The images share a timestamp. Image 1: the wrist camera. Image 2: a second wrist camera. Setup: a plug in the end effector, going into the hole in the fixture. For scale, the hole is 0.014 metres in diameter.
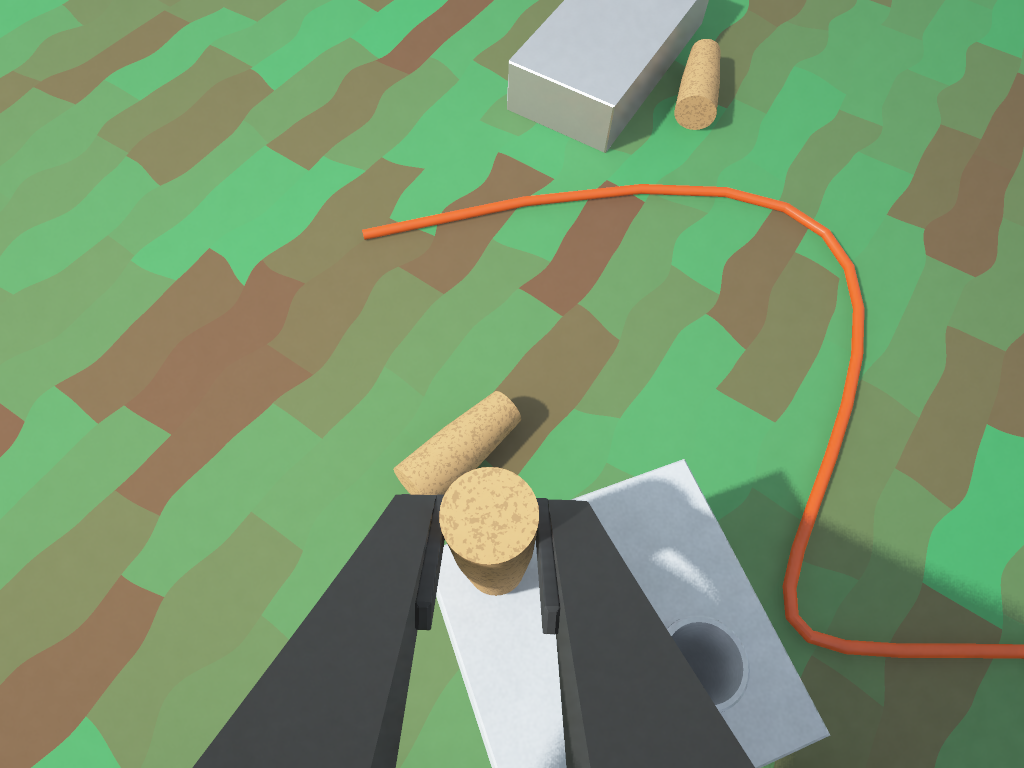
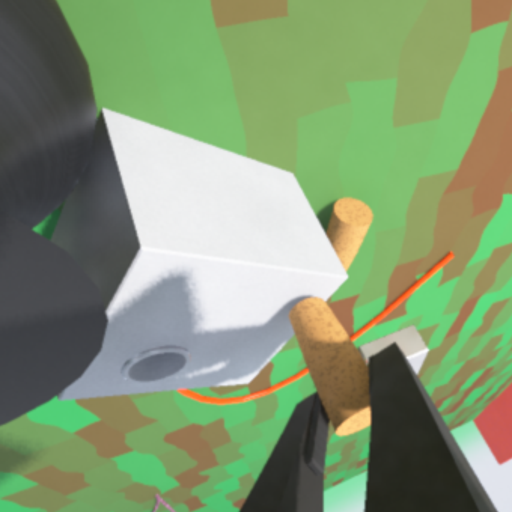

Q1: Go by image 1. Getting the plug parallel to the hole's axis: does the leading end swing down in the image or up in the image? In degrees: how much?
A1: 1 deg down
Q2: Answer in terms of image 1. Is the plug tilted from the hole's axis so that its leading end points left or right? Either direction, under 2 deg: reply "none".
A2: Right
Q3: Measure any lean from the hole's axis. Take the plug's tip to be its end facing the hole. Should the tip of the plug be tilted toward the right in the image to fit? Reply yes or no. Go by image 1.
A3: no
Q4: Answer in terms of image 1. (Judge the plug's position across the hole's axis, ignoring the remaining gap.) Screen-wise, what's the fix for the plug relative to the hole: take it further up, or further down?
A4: Take it further down on the screen.
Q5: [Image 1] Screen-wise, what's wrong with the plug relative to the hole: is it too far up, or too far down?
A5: It's too far up on the screen.
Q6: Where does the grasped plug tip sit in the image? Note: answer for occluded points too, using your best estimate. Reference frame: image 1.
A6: (496, 566)
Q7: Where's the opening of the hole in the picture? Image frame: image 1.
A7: (704, 662)
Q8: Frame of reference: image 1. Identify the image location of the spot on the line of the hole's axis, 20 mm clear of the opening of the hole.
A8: (740, 645)
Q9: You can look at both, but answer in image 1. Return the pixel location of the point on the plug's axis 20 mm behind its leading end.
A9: (492, 538)
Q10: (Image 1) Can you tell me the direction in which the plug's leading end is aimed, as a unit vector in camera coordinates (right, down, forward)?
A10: [0.01, 0.45, 0.89]
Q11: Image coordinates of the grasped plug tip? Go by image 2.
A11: (307, 309)
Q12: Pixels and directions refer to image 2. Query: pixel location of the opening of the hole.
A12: (158, 367)
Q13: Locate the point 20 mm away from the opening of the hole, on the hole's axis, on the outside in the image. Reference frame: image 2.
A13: (177, 439)
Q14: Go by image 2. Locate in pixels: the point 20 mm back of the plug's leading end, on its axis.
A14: (338, 371)
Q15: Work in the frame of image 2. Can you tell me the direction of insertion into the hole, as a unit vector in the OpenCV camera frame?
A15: [-0.42, -0.79, 0.44]
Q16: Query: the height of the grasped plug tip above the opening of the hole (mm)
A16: 1.8
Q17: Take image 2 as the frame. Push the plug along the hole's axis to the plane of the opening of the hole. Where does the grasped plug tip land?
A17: (304, 304)
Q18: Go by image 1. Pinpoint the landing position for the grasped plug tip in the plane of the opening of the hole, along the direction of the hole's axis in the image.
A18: (495, 568)
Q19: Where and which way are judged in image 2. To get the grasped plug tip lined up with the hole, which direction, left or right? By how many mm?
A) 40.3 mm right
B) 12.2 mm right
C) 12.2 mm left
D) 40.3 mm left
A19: D
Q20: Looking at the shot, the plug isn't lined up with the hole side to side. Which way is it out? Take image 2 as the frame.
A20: Right
